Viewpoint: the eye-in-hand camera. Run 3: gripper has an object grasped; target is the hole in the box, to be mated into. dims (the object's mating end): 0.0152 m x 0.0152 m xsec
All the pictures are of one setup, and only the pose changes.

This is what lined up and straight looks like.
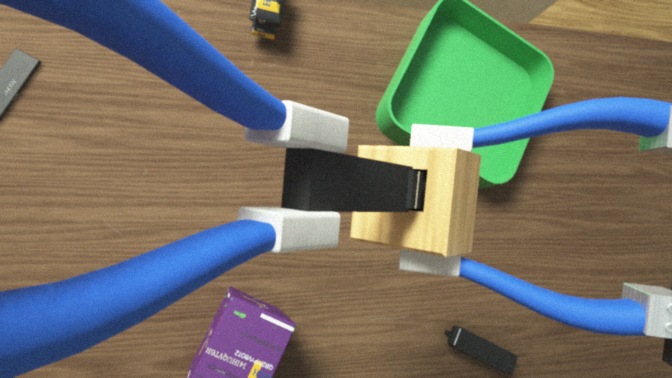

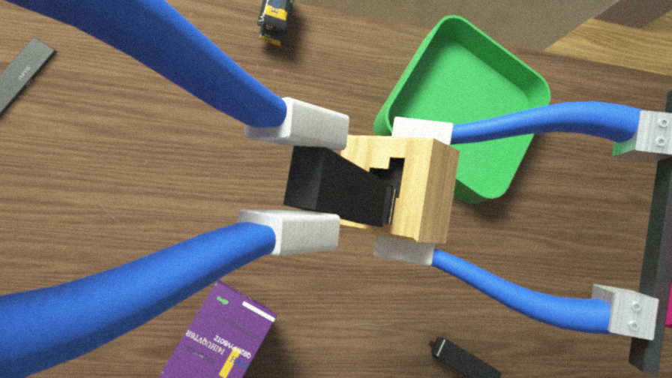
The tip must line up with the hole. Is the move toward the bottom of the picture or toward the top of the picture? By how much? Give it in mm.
13.4 mm up
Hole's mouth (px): (384, 176)
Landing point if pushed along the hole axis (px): (381, 206)
